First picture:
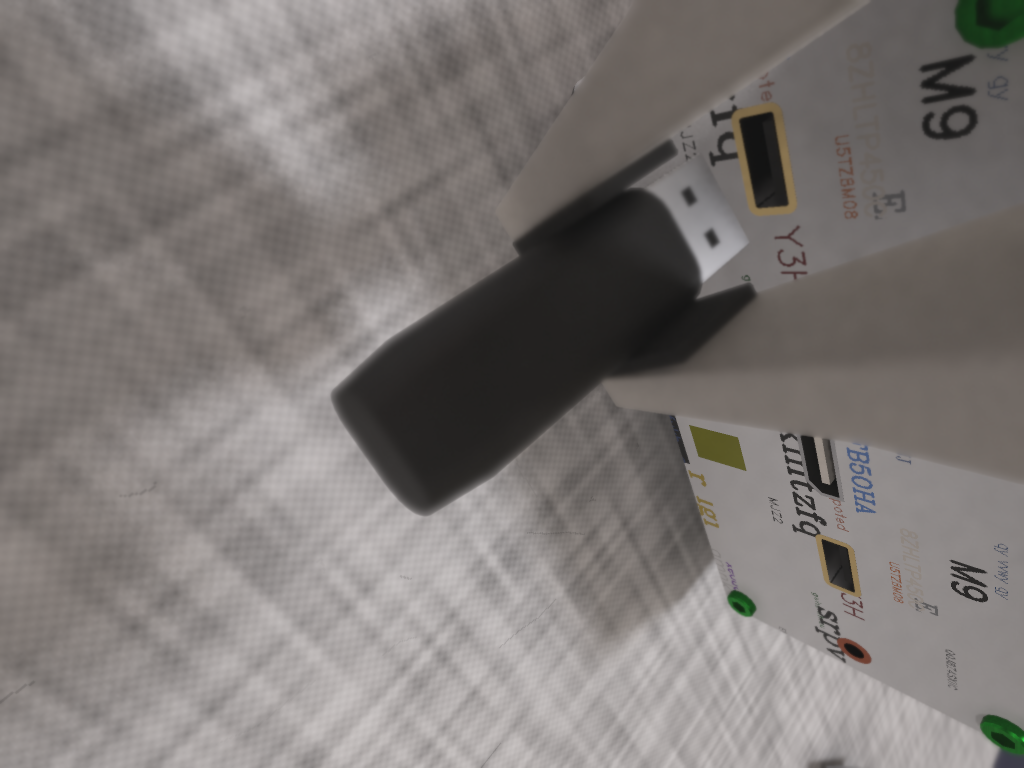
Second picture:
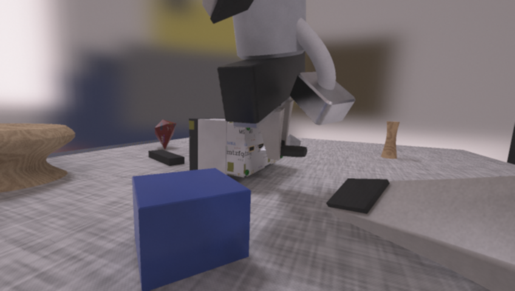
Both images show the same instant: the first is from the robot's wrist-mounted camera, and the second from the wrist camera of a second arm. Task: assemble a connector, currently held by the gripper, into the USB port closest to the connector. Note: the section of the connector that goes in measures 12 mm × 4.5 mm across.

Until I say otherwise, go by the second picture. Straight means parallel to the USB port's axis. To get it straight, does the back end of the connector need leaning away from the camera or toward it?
Away from the camera

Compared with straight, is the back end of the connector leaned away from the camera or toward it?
Toward the camera

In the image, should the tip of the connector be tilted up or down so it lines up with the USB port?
up

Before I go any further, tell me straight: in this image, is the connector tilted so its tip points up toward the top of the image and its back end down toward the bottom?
No

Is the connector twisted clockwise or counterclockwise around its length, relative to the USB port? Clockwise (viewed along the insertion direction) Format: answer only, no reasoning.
Counterclockwise
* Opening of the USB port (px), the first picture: [764, 162]
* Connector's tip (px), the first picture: [711, 205]
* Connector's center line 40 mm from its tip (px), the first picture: [467, 388]
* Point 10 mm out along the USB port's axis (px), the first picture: [721, 194]
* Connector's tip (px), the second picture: [262, 149]
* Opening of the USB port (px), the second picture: [251, 148]
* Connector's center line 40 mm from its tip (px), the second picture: [296, 151]
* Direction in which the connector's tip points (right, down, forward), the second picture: [-0.89, -0.05, 0.45]
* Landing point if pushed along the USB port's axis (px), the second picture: [251, 148]
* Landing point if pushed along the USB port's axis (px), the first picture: [769, 162]

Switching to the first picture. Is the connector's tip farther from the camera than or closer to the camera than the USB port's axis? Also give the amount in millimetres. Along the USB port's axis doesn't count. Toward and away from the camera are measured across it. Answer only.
Closer, 1 mm
